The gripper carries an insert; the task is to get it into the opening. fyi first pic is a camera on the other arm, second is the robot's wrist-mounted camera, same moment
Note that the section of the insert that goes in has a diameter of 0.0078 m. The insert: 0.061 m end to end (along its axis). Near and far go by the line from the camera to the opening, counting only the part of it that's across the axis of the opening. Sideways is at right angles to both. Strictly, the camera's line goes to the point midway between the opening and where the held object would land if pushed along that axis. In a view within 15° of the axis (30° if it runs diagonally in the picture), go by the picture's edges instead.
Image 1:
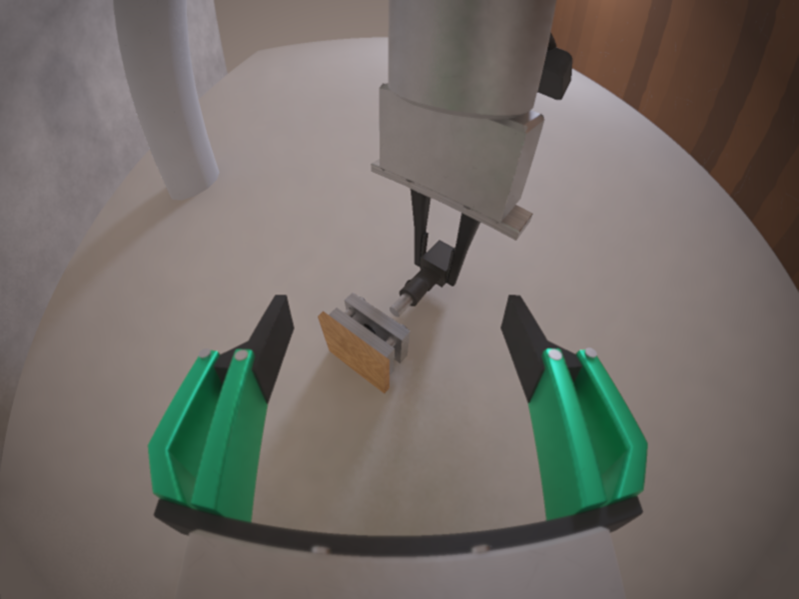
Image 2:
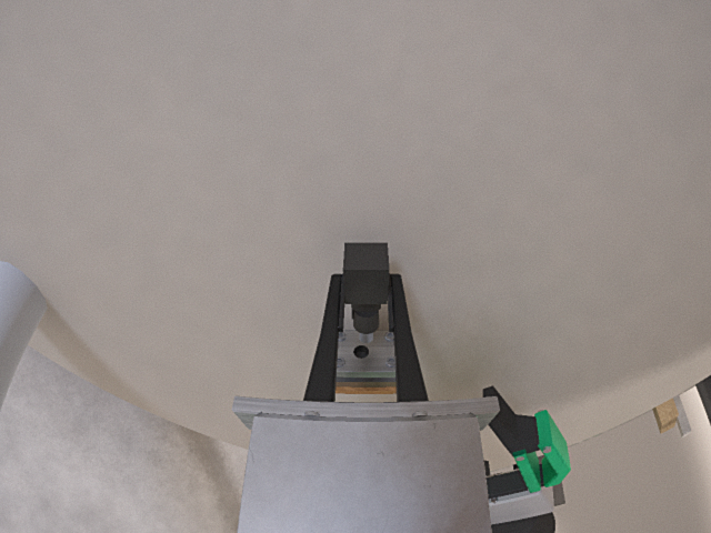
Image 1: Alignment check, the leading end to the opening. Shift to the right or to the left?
left
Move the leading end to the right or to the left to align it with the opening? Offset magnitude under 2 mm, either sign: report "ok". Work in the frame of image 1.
left
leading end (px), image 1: [394, 312]
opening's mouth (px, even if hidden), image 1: [377, 320]
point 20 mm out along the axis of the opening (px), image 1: [399, 298]
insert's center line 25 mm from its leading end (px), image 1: [419, 286]
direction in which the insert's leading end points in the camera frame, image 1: [-0.62, 0.64, -0.46]
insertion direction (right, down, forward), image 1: [-0.62, 0.64, -0.46]
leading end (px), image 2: [366, 337]
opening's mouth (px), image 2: [361, 351]
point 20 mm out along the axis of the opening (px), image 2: [360, 331]
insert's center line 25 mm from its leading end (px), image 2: [366, 309]
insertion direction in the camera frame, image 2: [0.02, 0.71, 0.70]
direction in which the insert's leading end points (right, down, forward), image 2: [0.02, 0.71, 0.70]
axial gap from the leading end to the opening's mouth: 11.6 mm
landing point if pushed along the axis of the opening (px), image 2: [366, 348]
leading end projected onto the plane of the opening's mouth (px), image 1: [381, 325]
